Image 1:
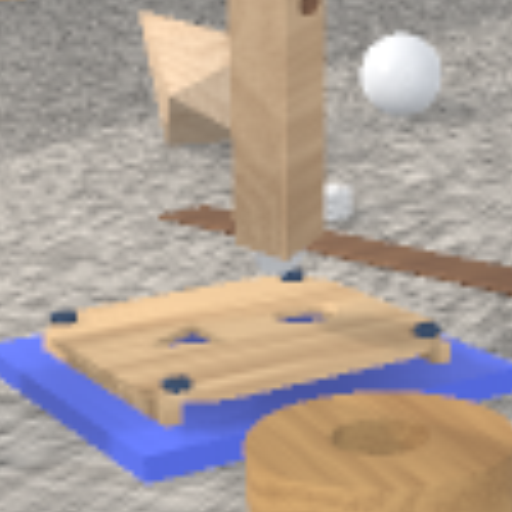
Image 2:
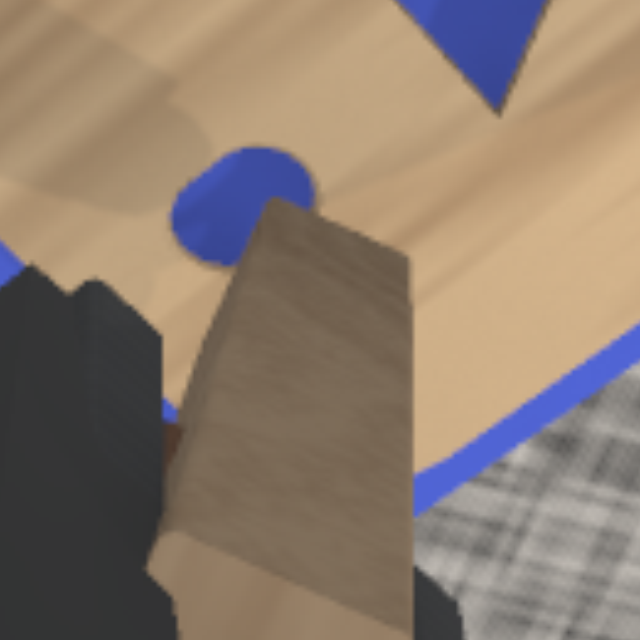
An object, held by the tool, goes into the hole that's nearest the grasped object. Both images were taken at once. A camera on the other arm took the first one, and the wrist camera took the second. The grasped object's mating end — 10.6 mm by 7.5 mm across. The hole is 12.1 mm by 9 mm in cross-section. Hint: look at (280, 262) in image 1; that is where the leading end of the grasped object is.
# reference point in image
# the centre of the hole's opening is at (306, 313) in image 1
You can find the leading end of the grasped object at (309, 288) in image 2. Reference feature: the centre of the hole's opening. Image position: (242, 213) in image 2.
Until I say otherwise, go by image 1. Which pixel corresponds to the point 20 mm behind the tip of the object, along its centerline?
(279, 164)

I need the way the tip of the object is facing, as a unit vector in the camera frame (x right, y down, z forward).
[-0.02, 0.82, 0.57]

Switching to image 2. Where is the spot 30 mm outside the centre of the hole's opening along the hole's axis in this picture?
(249, 420)

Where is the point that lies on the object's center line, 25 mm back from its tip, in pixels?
(292, 377)

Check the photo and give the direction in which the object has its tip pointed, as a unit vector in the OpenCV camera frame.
[0.09, -0.25, 0.96]

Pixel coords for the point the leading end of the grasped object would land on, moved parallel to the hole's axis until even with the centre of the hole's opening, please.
(304, 230)

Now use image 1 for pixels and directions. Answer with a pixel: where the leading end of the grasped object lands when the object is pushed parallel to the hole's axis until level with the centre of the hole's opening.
(282, 310)

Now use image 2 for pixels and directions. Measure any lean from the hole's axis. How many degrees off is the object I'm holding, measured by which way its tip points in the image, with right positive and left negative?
4°

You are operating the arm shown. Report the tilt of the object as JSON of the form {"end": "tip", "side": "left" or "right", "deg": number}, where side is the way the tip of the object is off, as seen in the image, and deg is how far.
{"end": "tip", "side": "right", "deg": 4}

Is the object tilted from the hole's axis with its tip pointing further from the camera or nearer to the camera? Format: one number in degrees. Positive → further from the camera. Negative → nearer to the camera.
16

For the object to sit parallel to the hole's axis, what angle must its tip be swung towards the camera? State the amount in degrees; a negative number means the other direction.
16

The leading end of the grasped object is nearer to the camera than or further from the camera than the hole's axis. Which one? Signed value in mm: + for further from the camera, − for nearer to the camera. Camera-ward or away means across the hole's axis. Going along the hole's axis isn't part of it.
2

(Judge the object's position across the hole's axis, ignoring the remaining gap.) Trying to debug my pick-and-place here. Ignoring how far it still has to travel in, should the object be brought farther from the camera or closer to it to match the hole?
Closer

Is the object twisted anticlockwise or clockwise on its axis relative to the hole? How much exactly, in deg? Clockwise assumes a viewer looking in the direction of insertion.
26° anticlockwise

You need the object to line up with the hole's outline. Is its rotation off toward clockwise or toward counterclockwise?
It's off toward counterclockwise.

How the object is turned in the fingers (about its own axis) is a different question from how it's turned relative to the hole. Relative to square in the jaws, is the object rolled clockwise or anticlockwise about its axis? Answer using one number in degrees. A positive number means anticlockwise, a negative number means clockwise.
24

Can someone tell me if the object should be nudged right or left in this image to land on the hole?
It should be nudged left.

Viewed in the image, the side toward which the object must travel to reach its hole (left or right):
Left

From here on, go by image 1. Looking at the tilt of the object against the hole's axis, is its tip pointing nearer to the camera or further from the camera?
Further

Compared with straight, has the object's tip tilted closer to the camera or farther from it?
Farther from the camera.
